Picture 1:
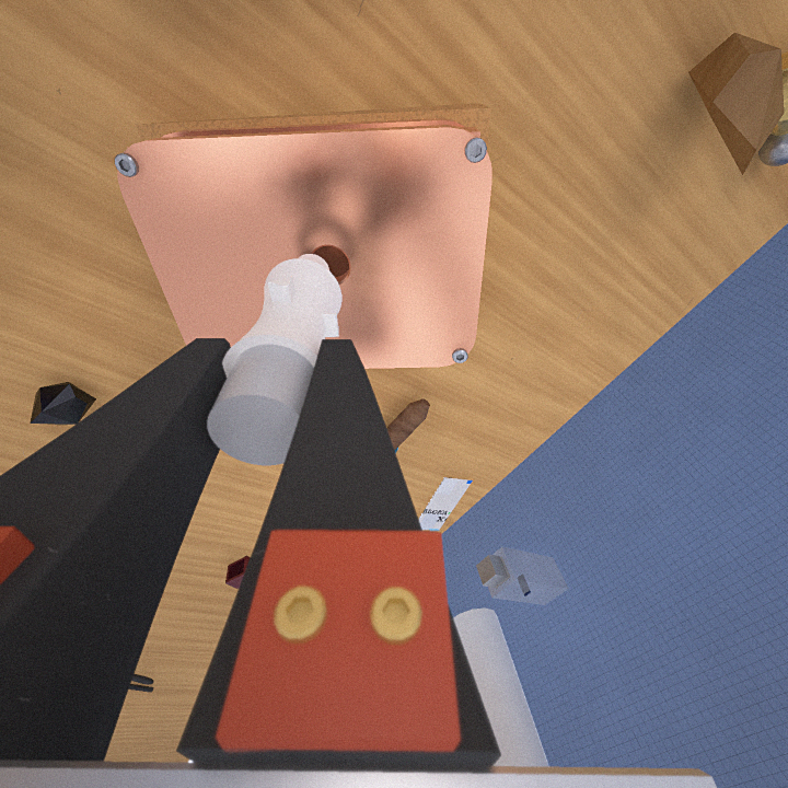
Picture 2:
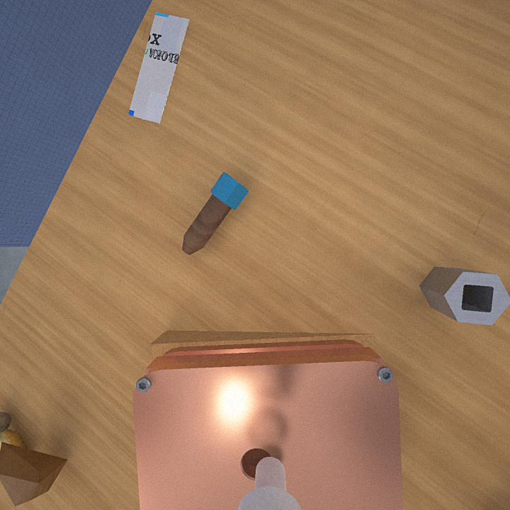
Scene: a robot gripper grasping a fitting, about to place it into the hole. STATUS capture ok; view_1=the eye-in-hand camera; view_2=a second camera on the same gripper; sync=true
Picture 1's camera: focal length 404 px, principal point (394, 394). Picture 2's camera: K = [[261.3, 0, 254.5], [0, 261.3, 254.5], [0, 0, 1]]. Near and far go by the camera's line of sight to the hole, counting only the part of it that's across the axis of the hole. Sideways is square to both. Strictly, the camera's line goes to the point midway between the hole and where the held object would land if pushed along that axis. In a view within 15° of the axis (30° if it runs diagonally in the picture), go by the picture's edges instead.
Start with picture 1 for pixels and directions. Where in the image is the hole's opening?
(329, 266)
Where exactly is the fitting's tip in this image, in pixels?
(311, 271)
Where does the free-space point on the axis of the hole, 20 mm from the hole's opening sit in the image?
(319, 292)
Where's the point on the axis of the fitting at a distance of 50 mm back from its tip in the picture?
(283, 357)
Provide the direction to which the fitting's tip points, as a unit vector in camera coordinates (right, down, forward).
[-0.03, -0.63, 0.78]
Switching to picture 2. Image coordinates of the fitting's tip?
(270, 470)
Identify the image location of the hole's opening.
(257, 464)
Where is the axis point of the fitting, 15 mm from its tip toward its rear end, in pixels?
(269, 507)
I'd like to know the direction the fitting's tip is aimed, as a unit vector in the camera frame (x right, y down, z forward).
[0.07, -0.03, 1.00]
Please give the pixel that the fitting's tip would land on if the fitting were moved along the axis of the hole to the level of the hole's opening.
(270, 463)
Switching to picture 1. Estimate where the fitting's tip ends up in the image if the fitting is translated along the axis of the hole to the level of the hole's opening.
(313, 267)
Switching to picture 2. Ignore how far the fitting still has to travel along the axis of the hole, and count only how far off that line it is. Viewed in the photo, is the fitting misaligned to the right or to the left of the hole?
Right
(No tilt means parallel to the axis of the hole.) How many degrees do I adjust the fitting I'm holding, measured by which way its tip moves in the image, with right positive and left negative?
-2.8°
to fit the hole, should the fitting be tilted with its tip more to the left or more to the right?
left
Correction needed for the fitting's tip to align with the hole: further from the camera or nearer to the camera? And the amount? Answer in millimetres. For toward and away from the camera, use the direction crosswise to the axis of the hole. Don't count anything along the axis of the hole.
Further, 0.4 mm
